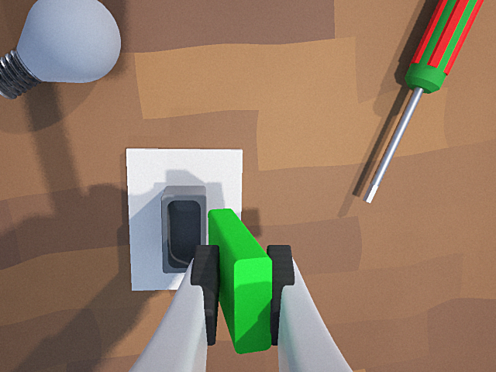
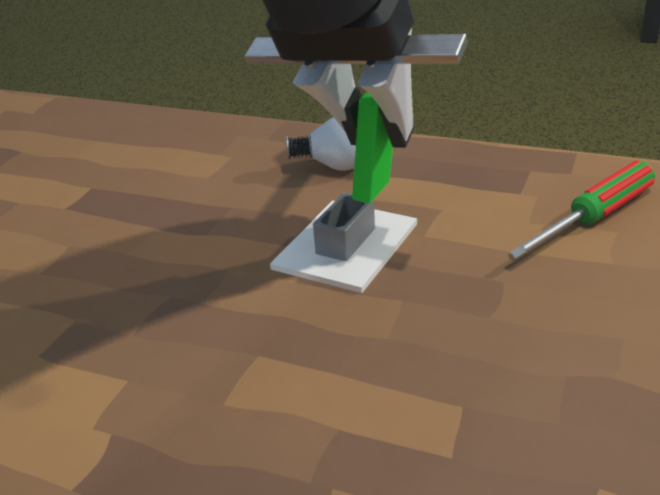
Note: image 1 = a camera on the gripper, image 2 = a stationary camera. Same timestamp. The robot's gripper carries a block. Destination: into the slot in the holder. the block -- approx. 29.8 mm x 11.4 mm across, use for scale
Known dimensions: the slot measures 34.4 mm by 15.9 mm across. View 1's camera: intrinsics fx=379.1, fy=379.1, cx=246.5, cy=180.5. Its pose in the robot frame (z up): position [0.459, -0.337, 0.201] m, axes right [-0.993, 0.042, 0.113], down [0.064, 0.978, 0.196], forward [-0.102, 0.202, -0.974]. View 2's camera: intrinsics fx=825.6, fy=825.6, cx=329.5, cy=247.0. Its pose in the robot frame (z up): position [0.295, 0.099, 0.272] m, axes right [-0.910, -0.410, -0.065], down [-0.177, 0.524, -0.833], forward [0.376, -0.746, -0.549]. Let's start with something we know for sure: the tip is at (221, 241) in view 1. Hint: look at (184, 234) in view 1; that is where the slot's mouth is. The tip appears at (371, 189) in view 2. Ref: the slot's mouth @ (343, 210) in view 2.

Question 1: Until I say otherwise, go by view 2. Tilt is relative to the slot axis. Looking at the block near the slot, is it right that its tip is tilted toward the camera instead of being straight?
No

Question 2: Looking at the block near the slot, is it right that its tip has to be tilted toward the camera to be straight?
Yes
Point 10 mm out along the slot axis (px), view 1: (183, 242)

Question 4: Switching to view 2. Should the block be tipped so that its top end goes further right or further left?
left

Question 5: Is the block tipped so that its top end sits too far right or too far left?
right
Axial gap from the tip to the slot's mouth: 0.0166 m
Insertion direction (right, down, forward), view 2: [0.07, 0.83, 0.55]
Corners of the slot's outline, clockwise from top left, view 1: (166, 200), (200, 200), (200, 267), (168, 268)

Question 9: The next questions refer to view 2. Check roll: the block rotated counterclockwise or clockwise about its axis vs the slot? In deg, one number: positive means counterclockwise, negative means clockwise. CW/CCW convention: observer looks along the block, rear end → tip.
1
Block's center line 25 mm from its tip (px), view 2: (374, 150)
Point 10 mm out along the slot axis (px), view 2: (343, 196)

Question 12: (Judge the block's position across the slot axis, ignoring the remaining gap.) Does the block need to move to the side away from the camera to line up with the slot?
Yes
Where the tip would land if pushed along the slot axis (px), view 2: (372, 214)
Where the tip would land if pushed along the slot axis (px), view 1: (219, 229)

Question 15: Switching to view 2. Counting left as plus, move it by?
16.2 mm

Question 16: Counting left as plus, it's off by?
-16.2 mm
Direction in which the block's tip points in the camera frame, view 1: [-0.22, -0.17, 0.96]

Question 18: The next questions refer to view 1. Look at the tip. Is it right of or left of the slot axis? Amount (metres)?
0.0170 m right

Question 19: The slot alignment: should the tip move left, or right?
Left

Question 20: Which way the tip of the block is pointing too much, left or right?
It points too much to the left.

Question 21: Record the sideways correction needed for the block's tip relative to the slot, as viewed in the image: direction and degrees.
Right, 6°
